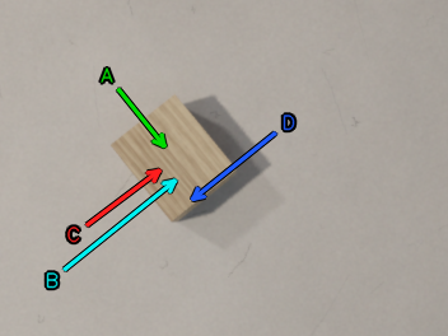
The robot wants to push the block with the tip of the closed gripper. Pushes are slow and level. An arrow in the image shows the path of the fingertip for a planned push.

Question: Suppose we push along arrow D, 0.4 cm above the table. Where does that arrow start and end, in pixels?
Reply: From (274, 133) to (193, 198)

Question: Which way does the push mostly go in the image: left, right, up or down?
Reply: left

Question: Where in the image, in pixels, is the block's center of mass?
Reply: (175, 159)

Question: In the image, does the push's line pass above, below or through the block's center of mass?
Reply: Below it

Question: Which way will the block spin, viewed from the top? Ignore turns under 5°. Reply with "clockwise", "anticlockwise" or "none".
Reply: clockwise
